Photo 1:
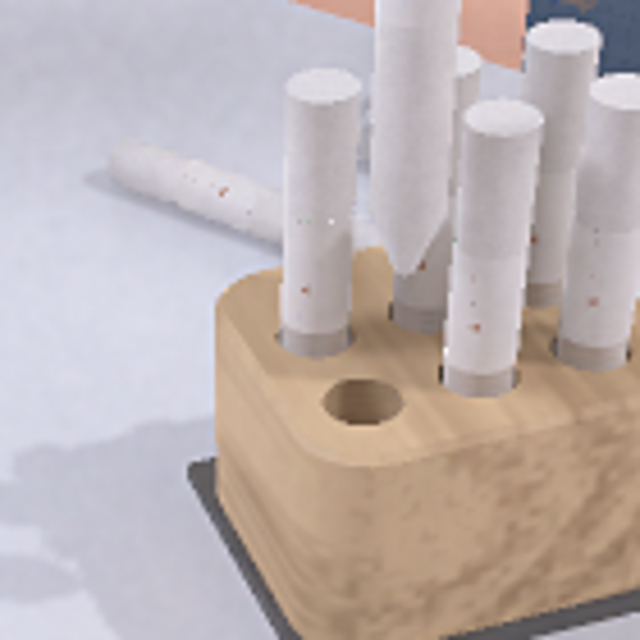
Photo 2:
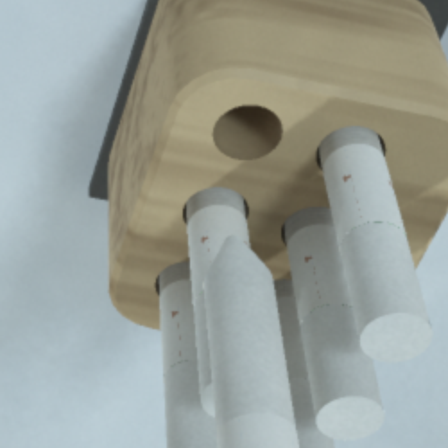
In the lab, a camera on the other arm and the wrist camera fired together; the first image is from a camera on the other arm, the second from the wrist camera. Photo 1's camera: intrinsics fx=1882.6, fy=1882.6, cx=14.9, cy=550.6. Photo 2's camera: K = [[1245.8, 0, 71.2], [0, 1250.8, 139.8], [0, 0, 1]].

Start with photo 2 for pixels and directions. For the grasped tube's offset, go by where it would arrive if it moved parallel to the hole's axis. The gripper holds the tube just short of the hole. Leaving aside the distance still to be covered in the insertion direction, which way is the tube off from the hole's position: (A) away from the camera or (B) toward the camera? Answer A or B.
A

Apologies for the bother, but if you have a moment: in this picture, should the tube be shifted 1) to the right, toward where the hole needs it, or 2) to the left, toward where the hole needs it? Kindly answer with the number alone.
1

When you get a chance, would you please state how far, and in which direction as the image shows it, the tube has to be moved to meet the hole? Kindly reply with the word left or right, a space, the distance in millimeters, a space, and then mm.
right 4 mm

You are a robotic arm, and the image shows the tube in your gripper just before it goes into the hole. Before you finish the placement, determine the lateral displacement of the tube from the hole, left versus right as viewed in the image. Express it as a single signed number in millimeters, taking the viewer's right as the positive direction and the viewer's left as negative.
-4 mm
